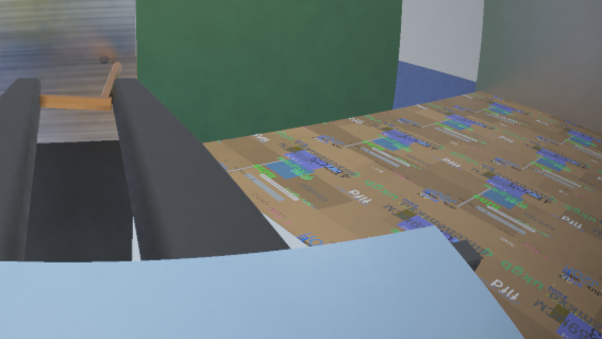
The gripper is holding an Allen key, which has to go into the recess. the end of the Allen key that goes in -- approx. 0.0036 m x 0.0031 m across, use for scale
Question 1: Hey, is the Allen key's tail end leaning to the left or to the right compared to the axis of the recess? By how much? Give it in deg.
9 degrees left
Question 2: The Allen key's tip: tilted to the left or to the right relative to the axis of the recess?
Right
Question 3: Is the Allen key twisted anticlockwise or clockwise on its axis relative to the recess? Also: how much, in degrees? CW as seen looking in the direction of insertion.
3 degrees clockwise
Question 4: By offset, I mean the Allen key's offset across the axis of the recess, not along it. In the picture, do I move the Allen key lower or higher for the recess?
Move it higher in the picture.
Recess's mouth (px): (104,59)
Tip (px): (117,66)
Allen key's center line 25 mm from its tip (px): (112,81)
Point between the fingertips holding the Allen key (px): (76,93)
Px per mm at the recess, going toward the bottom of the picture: 2.6
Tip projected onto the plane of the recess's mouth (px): (115,63)
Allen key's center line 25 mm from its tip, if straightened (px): (125,81)
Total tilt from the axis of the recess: 9 degrees
